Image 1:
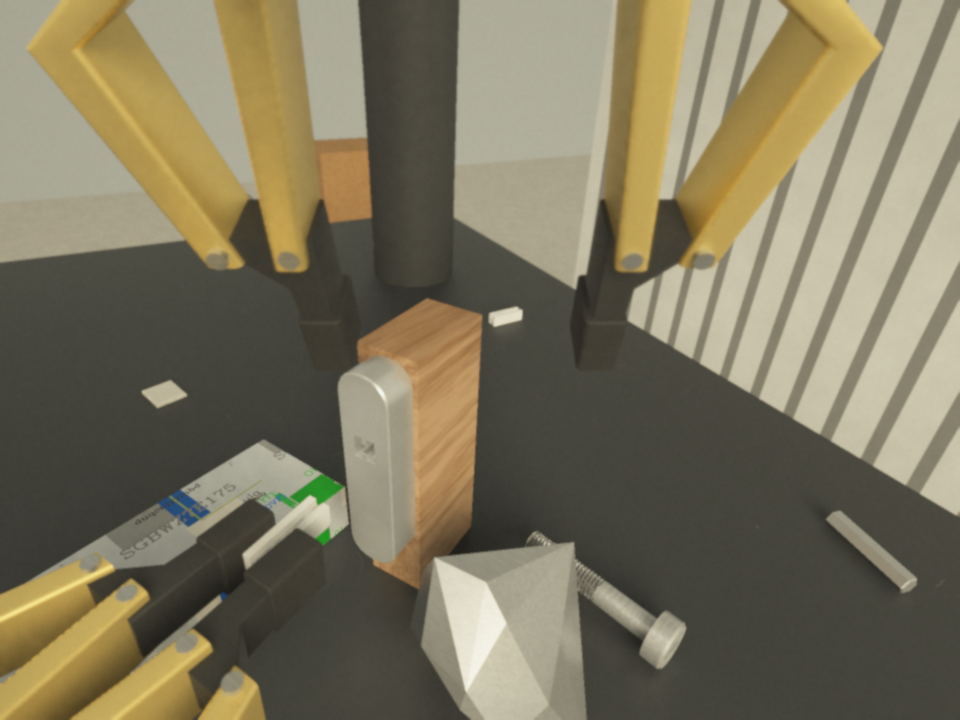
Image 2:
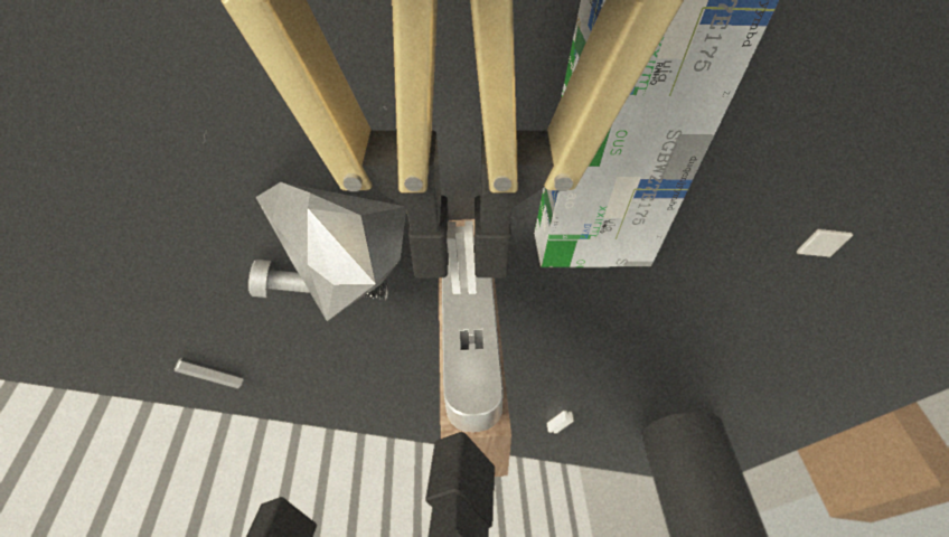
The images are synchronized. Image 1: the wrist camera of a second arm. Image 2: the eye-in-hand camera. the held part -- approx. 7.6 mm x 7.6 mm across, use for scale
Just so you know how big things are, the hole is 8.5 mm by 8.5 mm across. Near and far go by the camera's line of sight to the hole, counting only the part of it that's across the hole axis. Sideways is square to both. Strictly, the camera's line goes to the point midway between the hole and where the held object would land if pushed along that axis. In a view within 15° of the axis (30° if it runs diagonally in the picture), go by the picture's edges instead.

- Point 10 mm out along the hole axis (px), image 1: (343, 466)
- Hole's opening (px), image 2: (471, 339)
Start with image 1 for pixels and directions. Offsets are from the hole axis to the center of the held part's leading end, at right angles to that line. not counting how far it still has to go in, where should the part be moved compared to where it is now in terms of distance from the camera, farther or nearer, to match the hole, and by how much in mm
nearer, 5 mm
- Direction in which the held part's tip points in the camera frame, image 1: [0.49, -0.44, 0.75]
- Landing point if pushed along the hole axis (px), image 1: (368, 467)
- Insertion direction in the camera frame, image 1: [0.50, -0.43, 0.76]
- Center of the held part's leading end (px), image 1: (320, 509)
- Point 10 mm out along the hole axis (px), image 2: (470, 323)
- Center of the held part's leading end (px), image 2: (464, 284)
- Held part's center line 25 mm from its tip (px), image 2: (460, 231)
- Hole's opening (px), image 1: (364, 449)
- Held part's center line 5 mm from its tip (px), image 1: (308, 520)
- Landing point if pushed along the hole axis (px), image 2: (467, 323)
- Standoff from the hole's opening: 23 mm
